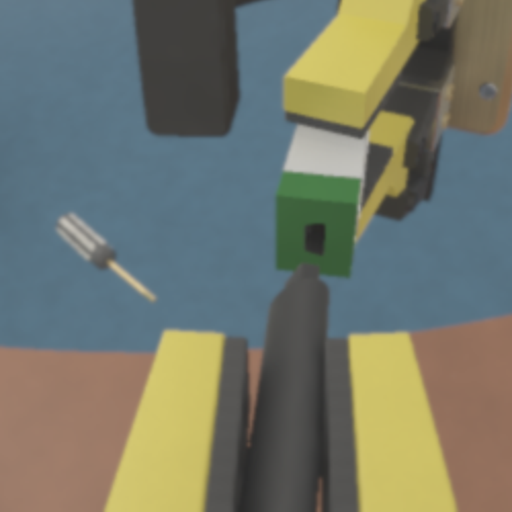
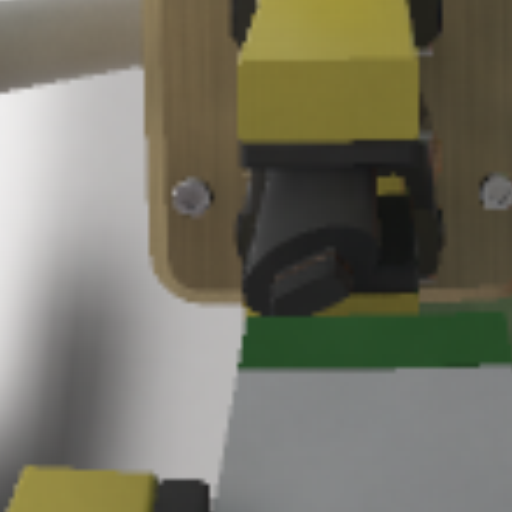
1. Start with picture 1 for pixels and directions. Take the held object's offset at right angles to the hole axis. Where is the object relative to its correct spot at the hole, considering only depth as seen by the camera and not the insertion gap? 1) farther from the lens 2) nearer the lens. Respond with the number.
2
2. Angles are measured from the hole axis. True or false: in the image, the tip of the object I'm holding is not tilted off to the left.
False
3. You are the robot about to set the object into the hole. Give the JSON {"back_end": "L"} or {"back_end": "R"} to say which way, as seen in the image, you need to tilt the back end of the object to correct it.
{"back_end": "L"}
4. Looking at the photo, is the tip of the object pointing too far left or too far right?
It's pointing too far left.
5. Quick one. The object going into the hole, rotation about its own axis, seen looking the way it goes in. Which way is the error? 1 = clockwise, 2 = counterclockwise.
1
